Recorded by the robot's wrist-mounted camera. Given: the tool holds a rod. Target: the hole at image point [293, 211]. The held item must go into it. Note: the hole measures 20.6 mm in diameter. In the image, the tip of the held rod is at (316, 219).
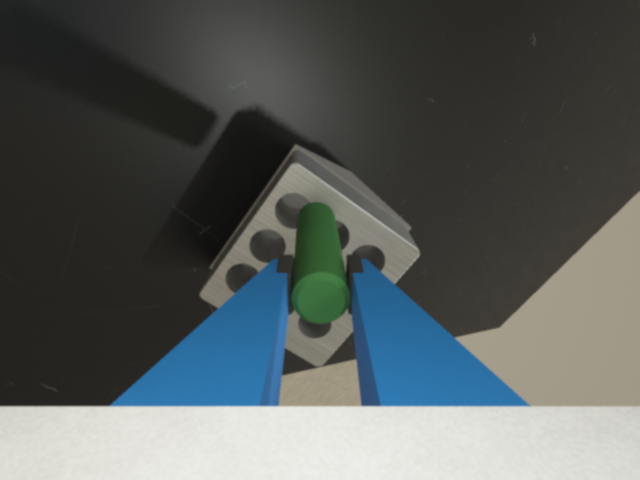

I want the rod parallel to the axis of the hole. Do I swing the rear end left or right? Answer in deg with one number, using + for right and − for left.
-1

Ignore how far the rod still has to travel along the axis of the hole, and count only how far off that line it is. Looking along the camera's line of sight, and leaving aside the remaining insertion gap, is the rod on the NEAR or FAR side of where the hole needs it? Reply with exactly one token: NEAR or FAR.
FAR

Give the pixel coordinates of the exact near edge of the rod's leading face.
(317, 204)

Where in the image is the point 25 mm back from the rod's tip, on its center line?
(317, 235)

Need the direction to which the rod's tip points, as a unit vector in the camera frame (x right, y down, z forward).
[-0.03, -0.36, 0.93]

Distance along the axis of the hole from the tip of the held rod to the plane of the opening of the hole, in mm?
7 mm

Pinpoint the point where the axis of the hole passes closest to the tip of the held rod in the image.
(292, 215)

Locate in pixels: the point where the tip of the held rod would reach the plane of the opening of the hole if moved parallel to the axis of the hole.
(316, 215)
